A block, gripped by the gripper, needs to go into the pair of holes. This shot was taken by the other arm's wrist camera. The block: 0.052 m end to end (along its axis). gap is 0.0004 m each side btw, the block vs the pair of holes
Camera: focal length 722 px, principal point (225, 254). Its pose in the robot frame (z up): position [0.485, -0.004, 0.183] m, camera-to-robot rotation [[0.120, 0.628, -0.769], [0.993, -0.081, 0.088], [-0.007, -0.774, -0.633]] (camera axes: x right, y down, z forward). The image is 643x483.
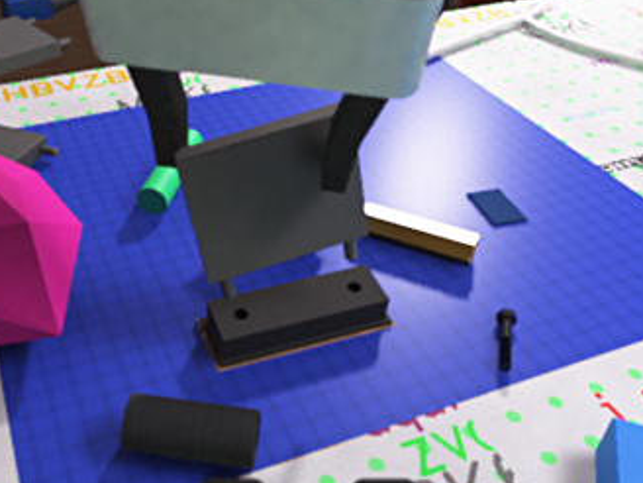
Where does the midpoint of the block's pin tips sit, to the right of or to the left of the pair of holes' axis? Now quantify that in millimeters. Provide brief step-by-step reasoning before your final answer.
Leading end at (291, 277), pair of holes at (298, 300)
Gap along the axis ≈ 14.3 mm
Pushed straight in, it lands at (287, 306)
Its miss has a component of 10.3 px to the left
Scale that way ≈ 2.93 px/mm
Offset = 10.3 / 2.93 = 3.5 mm
Answer: 3.5 mm left
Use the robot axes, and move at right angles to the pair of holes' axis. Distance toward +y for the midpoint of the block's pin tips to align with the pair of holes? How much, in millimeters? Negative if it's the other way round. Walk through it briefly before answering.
Move to the right ≈ 3.5 mm, along [0.27, 0.96, -0.04]
Move further from the camera ≈ 3.6 mm, along [-0.96, 0.27, 0.07]
y: 3.5 × 0.96 + 3.6 × 0.27 = 4.3 mm
Answer: 4.3
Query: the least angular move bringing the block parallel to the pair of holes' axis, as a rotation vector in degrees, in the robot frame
[-12, 13, 1]
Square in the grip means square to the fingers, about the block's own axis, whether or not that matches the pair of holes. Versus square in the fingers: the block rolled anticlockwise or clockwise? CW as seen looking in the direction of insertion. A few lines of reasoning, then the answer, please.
Across its leading end, its midline runs from (223, 298) to (357, 256)
Square in the fingers, that would run from (223, 281) to (362, 273)
So it's rolled about 25° anticlockwise
Answer: Anticlockwise
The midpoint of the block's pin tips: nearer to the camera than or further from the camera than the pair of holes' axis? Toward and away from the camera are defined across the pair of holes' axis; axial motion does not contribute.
Nearer
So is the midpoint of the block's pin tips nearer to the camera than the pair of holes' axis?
Yes
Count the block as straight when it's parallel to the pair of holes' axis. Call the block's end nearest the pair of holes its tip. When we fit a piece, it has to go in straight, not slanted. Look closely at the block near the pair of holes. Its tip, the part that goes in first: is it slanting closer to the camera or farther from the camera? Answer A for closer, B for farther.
A
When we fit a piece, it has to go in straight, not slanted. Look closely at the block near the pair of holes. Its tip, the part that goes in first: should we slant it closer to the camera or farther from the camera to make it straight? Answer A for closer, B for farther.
B
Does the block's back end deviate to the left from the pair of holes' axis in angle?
Yes
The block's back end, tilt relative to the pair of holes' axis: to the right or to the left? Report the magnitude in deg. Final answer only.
15 degrees left
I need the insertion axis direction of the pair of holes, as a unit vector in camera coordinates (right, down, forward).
[-0.02, 0.72, 0.69]
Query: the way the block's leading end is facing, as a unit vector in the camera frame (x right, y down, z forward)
[0.21, 0.83, 0.51]
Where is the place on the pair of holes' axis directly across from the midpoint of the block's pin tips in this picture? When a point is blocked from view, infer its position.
(302, 270)
